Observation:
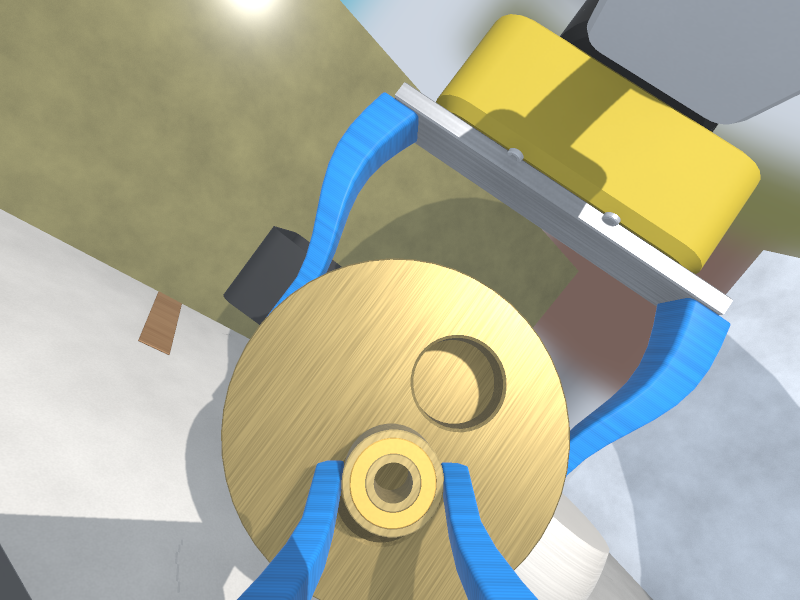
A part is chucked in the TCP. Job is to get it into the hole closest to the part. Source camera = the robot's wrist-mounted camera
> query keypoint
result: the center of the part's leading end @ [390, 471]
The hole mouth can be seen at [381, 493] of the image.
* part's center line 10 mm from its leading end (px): [393, 482]
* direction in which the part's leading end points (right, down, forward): [-0.06, 0.14, 0.99]
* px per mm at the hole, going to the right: 4.0
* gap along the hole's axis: 2 mm
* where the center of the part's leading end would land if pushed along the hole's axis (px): [390, 469]
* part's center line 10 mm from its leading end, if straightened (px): [390, 482]
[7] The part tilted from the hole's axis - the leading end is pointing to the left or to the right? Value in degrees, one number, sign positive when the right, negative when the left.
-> -3.7
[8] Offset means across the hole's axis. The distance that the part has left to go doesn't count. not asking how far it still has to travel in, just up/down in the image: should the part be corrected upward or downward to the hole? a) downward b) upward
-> a
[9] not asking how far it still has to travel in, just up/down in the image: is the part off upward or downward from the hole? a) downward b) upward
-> b
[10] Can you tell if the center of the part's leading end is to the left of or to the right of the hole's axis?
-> right
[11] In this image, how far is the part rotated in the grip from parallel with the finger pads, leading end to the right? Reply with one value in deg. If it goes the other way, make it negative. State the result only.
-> -3.7
